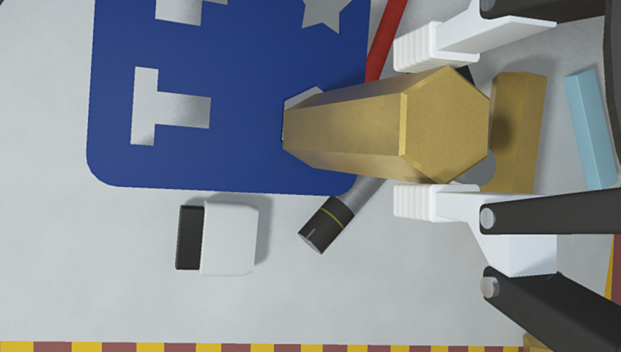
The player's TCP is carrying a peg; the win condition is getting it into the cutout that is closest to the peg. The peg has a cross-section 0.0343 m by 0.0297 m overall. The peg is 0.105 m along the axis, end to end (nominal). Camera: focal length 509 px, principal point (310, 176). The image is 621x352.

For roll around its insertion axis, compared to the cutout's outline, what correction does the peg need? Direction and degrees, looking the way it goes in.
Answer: Clockwise 3°
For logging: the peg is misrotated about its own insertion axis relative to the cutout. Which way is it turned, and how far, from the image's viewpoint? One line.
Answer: counterclockwise 3 degrees
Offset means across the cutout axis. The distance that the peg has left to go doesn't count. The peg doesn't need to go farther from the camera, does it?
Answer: Yes, it does.
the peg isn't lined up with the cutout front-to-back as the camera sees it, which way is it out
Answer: forward, toward the camera
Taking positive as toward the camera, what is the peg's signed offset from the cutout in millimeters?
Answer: +2.6 mm
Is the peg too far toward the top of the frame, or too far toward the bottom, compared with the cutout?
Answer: Too far toward the bottom
